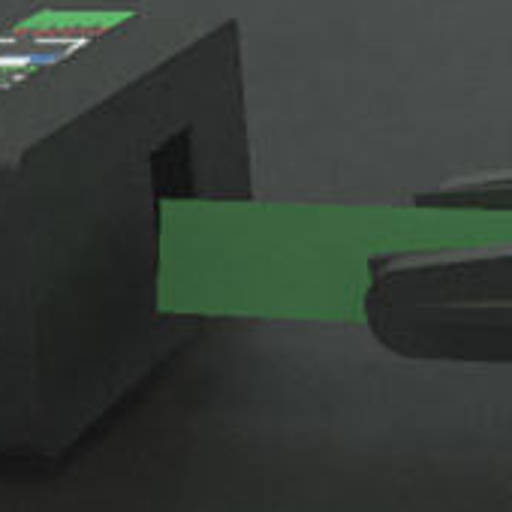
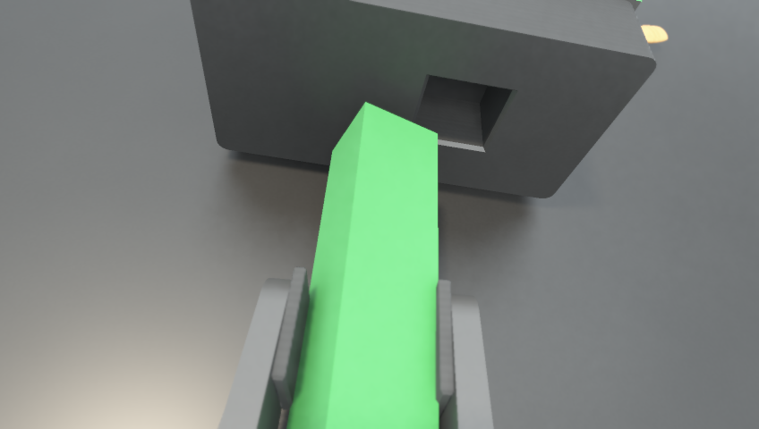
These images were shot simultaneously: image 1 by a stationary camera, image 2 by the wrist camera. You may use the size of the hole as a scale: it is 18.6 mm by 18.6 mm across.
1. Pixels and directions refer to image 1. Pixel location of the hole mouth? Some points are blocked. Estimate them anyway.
[177, 194]

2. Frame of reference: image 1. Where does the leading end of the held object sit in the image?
[180, 255]

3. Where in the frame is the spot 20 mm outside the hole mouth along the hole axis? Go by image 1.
[287, 197]

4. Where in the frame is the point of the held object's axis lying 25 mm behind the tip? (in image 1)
[324, 261]

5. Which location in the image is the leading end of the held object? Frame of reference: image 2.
[383, 142]

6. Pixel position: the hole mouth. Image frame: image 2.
[458, 116]

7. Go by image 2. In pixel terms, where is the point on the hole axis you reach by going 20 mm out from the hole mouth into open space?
[461, 184]

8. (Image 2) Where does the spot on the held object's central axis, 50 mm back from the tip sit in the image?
[364, 360]

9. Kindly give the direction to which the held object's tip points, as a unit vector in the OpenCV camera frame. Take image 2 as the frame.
[0.07, -0.83, 0.56]

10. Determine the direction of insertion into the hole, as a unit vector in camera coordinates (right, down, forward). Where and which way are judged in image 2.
[0.07, -0.83, 0.56]

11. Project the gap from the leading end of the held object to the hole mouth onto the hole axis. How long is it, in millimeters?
6.8 mm

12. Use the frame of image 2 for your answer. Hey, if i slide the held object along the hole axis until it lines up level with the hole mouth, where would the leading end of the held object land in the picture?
[385, 121]

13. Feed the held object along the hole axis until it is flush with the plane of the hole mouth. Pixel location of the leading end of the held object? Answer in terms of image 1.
[142, 254]

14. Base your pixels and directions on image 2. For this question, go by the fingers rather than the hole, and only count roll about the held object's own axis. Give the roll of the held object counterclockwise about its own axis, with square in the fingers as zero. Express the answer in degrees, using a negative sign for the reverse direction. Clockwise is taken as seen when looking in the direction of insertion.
-24.6

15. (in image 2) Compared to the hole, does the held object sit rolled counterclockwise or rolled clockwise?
clockwise

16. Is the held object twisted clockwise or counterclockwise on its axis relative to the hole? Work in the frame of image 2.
clockwise

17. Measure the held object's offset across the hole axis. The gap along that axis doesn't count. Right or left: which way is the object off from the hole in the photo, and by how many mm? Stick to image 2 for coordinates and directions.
Left, 17.2 mm

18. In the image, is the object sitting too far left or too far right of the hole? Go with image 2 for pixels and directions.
Left

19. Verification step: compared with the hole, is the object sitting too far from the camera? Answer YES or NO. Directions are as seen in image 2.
YES

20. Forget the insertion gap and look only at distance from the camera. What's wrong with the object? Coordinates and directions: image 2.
Too far from the camera.

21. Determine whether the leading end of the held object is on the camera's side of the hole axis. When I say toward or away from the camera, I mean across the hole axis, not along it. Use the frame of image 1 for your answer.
yes

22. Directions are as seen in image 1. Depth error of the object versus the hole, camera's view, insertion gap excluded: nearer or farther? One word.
nearer
